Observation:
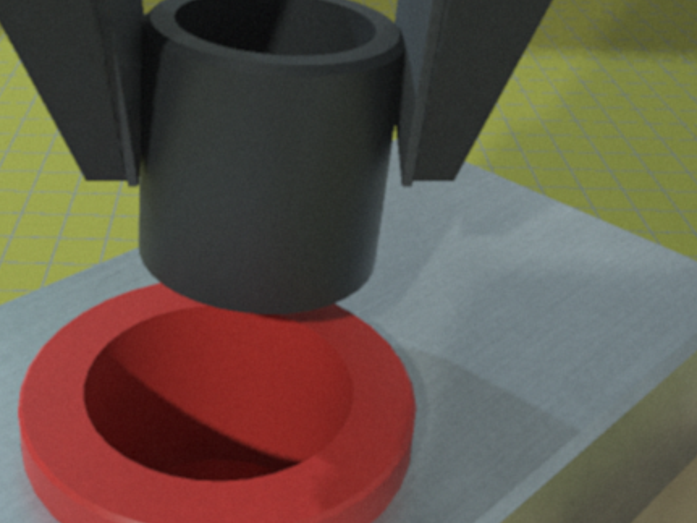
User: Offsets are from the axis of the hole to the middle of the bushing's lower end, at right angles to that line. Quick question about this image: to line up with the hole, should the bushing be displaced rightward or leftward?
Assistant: It should be displaced leftward.

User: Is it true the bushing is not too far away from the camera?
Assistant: No

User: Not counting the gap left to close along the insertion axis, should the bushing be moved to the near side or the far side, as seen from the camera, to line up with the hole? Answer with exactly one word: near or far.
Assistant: near

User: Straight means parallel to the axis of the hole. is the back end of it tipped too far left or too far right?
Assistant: right
